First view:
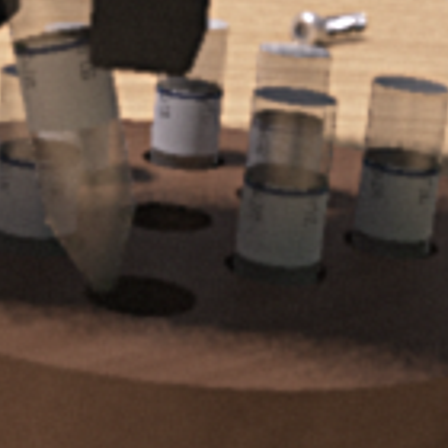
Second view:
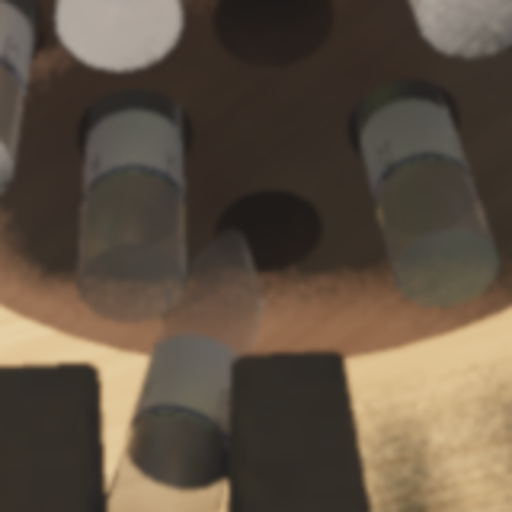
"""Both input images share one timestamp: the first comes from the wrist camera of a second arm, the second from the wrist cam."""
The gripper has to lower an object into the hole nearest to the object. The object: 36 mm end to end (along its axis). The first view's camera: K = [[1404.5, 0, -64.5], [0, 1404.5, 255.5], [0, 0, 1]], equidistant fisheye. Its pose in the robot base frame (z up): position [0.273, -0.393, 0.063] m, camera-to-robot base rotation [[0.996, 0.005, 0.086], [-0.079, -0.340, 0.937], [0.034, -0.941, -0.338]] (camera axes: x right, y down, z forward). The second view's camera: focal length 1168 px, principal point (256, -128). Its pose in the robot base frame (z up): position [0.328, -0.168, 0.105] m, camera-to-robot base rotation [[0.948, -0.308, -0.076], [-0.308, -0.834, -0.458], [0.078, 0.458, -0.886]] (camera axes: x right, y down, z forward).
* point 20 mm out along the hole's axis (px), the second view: (286, 387)
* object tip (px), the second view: (233, 237)
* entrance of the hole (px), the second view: (268, 231)
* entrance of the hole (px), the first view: (140, 295)
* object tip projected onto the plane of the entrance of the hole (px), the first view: (103, 292)

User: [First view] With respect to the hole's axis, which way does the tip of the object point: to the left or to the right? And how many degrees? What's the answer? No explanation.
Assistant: 14° right

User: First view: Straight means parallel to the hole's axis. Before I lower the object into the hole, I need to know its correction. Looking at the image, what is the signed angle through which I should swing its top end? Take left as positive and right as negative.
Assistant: -14°
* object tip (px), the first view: (104, 288)

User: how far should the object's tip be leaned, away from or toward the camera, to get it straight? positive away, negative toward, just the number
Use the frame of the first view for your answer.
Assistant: +3°

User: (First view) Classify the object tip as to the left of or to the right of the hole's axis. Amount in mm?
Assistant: 3.9 mm left

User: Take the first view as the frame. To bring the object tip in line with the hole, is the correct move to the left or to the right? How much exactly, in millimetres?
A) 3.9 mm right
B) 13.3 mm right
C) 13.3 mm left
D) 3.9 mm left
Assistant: A
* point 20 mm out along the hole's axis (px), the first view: (156, 109)
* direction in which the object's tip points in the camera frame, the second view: [0.17, -0.43, 0.89]
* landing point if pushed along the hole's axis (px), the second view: (232, 234)
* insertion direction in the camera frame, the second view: [-0.08, -0.46, 0.89]
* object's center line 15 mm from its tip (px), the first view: (79, 149)
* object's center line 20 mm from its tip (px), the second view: (193, 388)
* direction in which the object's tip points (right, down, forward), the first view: [0.20, 0.95, 0.25]

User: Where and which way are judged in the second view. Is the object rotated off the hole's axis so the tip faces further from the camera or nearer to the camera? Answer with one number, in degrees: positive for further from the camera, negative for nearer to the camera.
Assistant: 3
